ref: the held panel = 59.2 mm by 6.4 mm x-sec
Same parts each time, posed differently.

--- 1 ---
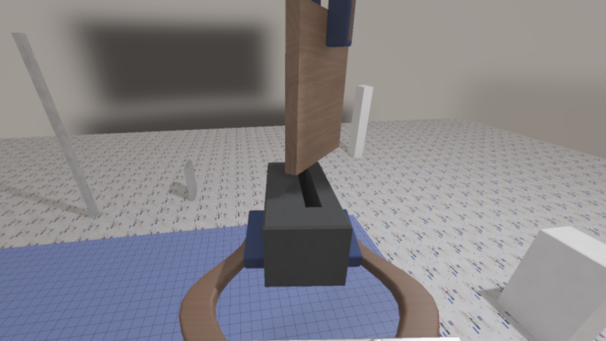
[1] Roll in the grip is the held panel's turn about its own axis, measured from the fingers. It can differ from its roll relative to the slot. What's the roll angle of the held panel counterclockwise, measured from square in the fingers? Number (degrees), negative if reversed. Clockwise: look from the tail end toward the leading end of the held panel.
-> 0

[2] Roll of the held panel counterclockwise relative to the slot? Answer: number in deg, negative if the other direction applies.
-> -33

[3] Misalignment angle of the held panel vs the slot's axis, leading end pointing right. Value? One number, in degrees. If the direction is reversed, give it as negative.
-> 0

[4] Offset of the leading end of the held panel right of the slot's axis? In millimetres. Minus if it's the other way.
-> +4.9

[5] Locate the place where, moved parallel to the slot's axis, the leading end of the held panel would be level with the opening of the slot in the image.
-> (315, 176)

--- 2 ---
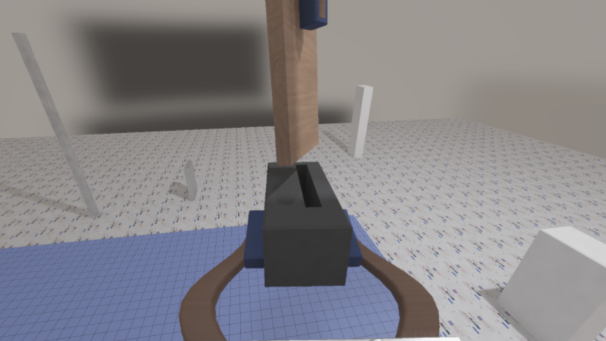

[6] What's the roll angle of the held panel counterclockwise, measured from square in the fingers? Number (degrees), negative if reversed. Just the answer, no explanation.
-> +29

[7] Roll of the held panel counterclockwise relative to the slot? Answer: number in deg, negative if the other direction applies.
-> -21

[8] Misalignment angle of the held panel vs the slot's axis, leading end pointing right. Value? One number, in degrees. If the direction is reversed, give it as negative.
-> +4

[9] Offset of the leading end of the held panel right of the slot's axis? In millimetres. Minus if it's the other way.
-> -3.0

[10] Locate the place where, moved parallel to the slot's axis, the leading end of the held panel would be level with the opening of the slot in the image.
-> (300, 182)

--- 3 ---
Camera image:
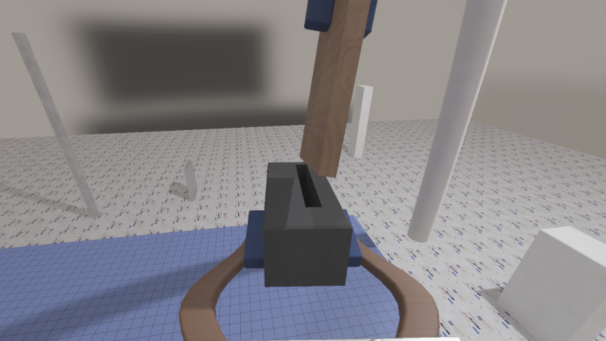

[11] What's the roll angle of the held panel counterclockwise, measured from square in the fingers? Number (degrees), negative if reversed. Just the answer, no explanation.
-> 0

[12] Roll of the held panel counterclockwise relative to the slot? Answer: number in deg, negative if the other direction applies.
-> 0

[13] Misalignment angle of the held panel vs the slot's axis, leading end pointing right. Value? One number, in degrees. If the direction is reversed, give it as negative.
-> -7

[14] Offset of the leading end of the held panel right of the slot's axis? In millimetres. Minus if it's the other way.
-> +3.1

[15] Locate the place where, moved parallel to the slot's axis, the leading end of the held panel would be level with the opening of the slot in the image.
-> (311, 198)

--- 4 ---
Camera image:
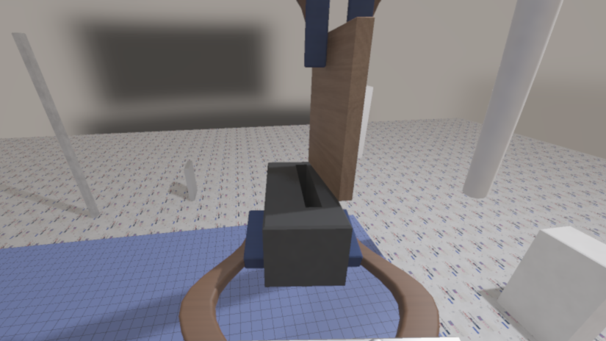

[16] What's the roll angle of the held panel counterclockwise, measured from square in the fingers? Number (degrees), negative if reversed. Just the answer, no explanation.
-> +16

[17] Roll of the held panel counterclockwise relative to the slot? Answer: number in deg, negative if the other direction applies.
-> +7

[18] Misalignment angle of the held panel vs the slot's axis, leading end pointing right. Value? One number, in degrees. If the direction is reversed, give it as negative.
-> 0

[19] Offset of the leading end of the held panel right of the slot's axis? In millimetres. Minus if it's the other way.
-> +10.9

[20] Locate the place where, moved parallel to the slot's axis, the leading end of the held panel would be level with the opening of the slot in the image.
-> (325, 181)

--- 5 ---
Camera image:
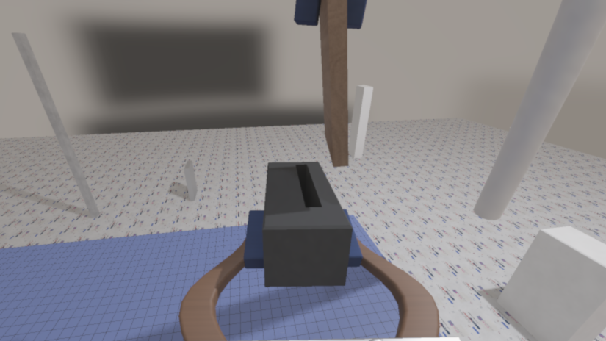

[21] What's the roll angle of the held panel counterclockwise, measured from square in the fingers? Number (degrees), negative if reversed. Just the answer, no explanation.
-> +9

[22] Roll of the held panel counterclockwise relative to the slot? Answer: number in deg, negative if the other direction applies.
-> -7

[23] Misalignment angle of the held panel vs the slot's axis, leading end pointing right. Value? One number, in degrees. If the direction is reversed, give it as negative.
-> +6

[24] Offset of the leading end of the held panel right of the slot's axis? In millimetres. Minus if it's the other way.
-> +14.1

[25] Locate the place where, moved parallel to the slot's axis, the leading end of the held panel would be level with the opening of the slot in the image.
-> (331, 181)

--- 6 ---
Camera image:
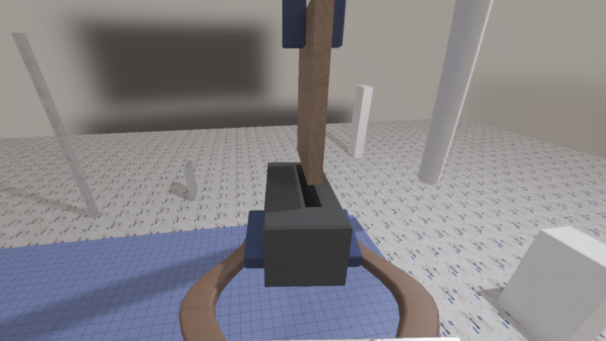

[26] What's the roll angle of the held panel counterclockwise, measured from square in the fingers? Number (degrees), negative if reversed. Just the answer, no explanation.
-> 0

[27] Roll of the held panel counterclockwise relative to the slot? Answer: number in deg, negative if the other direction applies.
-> 0

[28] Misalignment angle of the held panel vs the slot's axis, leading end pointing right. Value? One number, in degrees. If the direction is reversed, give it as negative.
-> 0

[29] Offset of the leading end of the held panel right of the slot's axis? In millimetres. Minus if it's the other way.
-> 0.0

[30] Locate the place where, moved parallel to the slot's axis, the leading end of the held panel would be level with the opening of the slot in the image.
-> (306, 181)

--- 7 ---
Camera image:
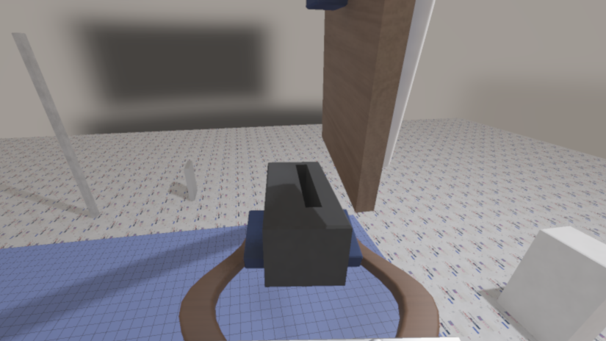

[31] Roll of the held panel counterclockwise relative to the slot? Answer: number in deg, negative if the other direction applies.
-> +2

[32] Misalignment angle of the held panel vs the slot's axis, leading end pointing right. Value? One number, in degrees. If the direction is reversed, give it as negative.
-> +2

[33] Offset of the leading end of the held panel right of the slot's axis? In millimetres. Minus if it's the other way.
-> +17.0

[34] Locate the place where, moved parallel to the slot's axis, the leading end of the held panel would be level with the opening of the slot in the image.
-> (338, 204)

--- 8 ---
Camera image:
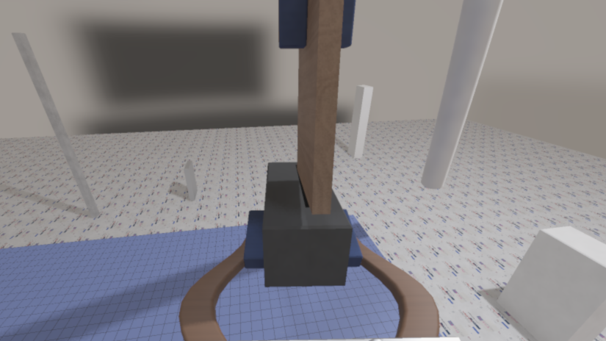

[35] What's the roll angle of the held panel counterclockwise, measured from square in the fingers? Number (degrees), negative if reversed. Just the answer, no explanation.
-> 0

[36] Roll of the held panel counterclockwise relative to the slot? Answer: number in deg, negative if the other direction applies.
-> 0

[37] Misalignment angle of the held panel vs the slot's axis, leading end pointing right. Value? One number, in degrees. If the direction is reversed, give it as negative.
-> +1

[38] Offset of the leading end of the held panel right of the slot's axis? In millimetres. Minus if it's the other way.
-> +1.8

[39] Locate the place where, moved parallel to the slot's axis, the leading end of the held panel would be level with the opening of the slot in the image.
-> (308, 203)
